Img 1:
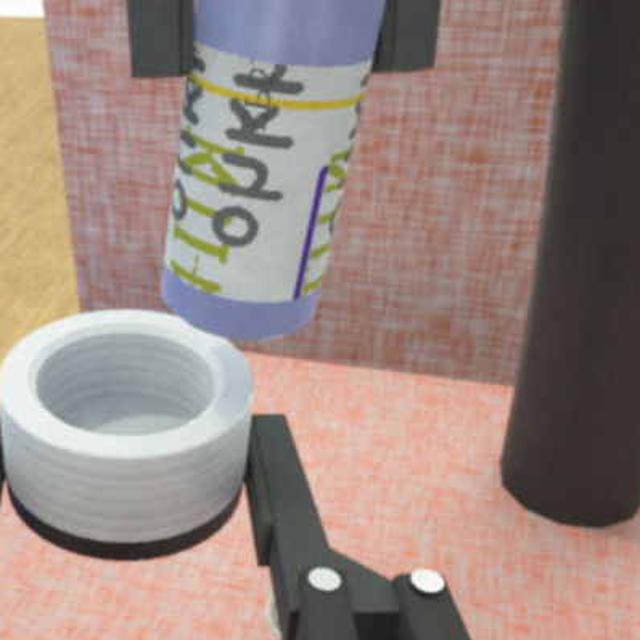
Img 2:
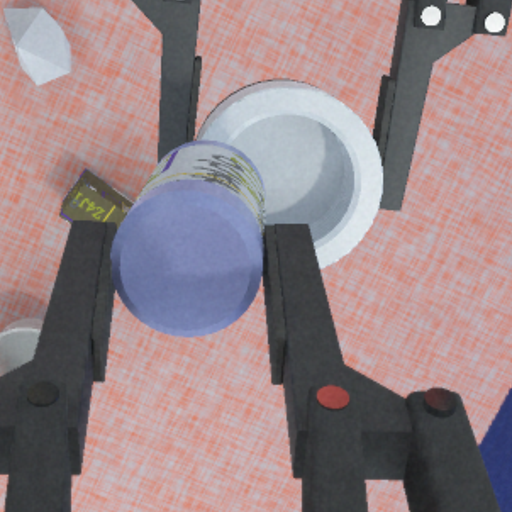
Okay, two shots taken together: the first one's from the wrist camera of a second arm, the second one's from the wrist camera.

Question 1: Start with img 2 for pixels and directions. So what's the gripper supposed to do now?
Swing the held container's rear end 4 deg right, pivoting on its leading end. Move the held container 18.9 mm right. Then slide it straight in.
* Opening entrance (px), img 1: [125, 374]
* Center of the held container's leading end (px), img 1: [235, 307]
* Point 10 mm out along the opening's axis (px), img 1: [126, 327]
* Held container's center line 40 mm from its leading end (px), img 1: [277, 70]
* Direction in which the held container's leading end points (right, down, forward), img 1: [-0.08, 0.82, 0.57]
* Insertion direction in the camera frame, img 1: [0.00, 0.80, 0.60]
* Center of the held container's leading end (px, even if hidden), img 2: [206, 196]
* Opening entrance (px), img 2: [286, 183]
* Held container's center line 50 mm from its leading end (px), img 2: [187, 260]
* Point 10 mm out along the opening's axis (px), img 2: [290, 191]
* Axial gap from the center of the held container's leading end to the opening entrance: 12.5 mm
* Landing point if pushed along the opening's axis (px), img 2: [206, 186]
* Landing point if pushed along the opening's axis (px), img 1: [230, 367]
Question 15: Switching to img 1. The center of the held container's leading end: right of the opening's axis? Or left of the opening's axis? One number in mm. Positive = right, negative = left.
18.5
